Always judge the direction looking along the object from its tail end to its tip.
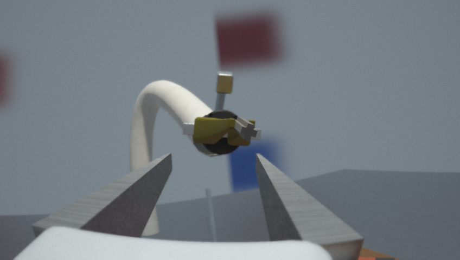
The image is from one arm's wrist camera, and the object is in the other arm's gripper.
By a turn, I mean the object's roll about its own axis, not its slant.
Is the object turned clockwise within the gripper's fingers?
no
